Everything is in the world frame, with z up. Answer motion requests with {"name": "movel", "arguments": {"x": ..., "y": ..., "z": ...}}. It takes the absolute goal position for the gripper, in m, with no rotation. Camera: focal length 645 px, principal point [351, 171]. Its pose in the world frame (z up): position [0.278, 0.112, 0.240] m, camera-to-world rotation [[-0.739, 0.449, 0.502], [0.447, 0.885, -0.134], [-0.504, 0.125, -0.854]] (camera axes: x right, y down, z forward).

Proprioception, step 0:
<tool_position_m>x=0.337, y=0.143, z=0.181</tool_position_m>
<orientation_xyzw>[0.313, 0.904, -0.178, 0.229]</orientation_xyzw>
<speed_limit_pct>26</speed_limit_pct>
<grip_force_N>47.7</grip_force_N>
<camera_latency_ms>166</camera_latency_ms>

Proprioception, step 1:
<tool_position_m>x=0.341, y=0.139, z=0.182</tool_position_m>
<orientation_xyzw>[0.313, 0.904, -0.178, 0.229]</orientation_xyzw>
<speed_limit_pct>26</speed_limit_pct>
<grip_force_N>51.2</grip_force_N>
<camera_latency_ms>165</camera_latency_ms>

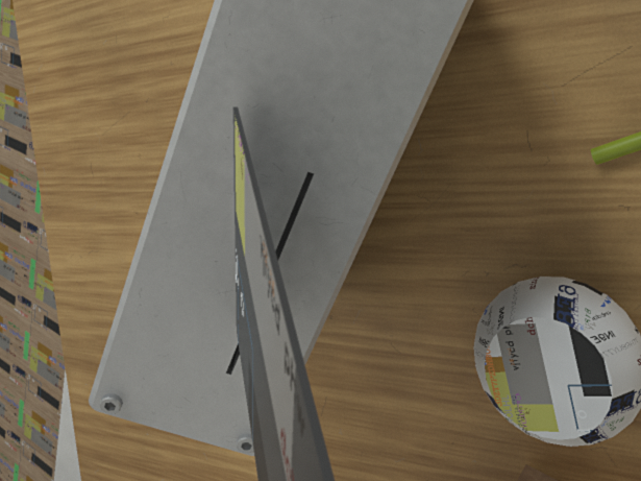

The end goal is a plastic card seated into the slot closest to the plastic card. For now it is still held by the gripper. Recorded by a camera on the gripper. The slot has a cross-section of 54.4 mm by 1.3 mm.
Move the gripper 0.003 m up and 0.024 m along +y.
{"name": "movel", "arguments": {"x": 0.341, "y": 0.163, "z": 0.185}}

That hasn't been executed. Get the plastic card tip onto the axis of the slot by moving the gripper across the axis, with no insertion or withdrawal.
{"name": "movel", "arguments": {"x": 0.346, "y": 0.152, "z": 0.176}}
